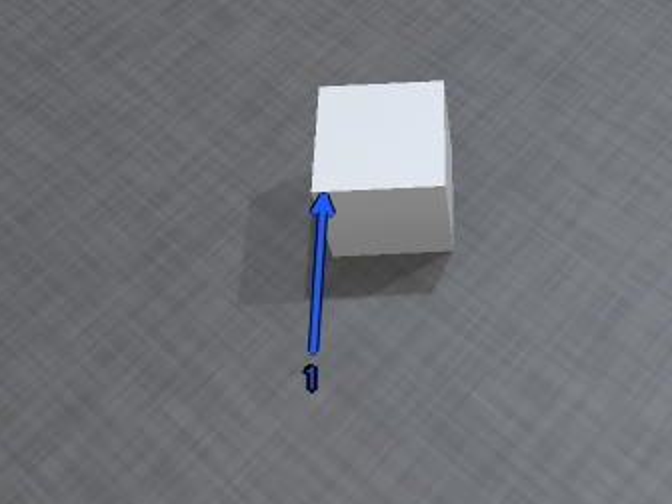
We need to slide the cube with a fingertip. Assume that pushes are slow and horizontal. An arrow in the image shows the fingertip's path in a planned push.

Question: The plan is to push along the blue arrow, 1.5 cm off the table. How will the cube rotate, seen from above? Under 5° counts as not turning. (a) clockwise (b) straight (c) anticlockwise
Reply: a

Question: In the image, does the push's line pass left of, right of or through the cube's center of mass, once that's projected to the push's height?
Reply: Left of it

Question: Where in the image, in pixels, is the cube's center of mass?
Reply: (387, 170)
